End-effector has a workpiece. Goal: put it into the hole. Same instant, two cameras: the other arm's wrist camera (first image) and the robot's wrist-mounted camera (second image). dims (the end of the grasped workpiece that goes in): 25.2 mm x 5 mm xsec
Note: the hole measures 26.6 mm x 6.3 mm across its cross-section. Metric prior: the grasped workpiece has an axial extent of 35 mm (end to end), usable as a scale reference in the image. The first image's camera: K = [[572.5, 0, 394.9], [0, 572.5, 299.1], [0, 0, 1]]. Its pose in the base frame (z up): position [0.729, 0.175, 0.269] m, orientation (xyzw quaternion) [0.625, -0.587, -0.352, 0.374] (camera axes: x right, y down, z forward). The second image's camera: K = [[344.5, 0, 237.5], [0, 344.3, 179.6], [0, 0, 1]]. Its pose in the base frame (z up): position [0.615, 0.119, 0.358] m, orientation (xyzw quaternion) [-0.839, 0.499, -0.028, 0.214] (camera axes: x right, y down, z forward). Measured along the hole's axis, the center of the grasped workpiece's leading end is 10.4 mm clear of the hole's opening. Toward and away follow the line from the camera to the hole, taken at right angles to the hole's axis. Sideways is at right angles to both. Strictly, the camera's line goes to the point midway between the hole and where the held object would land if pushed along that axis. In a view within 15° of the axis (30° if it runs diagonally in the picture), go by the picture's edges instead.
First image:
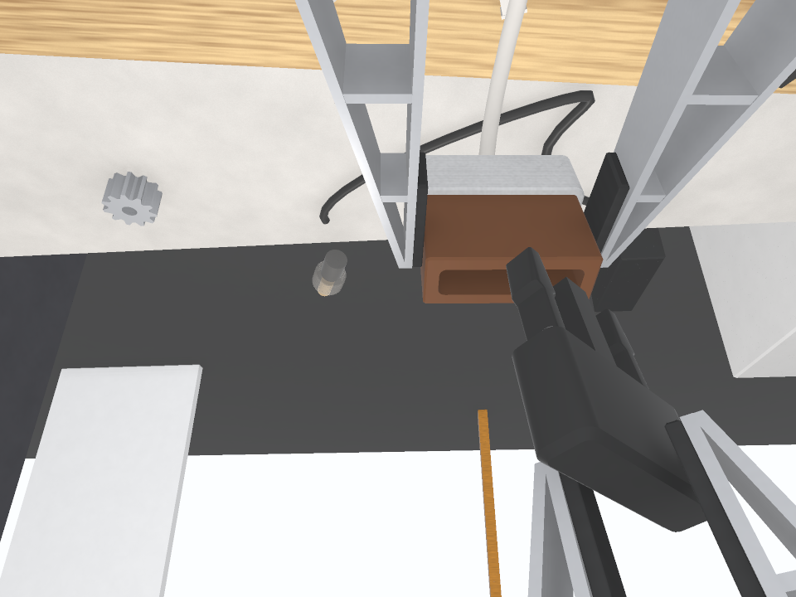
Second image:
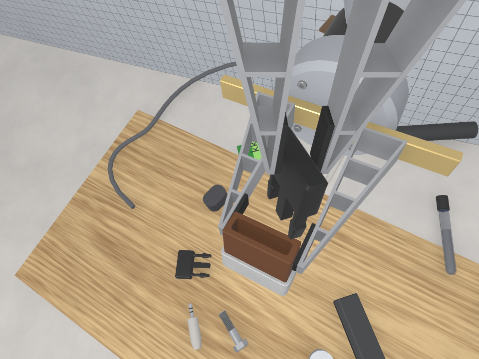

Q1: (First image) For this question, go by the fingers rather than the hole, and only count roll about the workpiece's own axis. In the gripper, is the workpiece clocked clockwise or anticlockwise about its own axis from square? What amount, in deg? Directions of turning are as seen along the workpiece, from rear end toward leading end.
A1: Anticlockwise, 19°
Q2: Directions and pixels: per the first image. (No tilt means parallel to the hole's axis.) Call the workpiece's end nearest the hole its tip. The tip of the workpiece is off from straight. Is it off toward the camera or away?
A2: away
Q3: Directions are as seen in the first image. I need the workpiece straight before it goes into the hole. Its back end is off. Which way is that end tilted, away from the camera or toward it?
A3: Toward the camera.
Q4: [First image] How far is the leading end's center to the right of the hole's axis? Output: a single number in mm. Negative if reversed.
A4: 8.0
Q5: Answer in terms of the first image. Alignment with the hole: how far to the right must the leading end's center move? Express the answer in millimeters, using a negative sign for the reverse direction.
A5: -8.0
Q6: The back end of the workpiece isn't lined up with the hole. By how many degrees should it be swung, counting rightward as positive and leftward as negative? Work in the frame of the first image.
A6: -2°
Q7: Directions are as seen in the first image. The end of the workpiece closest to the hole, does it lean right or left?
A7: It leans left.
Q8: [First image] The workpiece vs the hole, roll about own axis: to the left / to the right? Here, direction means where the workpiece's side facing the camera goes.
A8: Right
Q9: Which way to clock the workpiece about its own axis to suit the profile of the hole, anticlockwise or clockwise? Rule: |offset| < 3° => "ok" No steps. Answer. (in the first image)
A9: Anticlockwise
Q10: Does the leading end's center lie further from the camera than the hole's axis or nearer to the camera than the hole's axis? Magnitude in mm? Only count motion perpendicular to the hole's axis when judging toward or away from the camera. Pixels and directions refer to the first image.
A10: Nearer, 5.2 mm
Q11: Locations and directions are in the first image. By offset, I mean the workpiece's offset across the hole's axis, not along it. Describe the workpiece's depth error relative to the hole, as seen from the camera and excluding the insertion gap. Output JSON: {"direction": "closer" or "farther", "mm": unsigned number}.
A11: {"direction": "closer", "mm": 5.2}
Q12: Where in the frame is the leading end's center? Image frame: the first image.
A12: (562, 291)
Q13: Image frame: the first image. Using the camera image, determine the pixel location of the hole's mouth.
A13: (510, 282)
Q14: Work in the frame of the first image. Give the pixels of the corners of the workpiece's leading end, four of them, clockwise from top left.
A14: (504, 265), (529, 245), (615, 314), (591, 330)
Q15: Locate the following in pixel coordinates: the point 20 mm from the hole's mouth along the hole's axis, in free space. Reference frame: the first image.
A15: (530, 368)
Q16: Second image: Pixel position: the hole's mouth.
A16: (261, 236)
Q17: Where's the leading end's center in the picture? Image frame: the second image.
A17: (283, 214)
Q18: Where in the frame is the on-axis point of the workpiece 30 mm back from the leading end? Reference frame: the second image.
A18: (294, 164)
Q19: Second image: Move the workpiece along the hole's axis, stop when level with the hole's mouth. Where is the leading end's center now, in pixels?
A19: (281, 227)
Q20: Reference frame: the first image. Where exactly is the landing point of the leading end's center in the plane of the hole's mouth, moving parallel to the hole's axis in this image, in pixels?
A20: (549, 250)
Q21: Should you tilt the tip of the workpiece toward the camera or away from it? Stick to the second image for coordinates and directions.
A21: away
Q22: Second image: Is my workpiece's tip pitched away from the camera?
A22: No.
